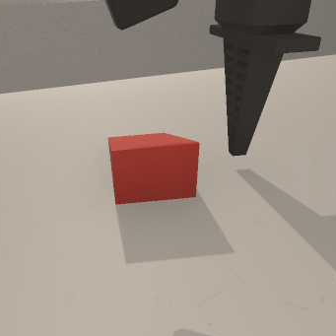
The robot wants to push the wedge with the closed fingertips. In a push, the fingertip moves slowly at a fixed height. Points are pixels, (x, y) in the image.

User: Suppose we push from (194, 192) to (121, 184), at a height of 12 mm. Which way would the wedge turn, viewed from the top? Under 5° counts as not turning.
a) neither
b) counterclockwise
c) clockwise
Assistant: c

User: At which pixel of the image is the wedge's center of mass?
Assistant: (146, 157)

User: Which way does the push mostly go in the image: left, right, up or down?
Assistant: left
